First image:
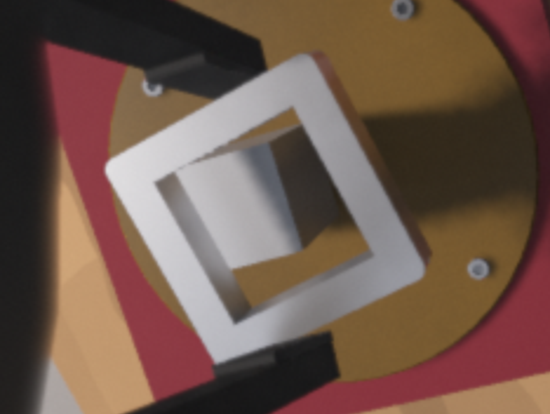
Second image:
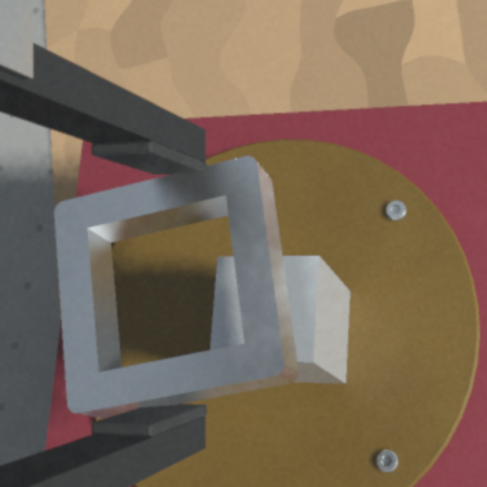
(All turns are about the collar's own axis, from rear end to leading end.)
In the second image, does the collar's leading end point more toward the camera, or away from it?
Away

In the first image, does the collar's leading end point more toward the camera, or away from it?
Away

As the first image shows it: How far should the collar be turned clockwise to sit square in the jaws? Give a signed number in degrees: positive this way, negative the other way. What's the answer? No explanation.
11.8

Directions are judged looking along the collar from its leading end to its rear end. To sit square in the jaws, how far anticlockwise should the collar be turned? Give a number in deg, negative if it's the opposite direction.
11.8
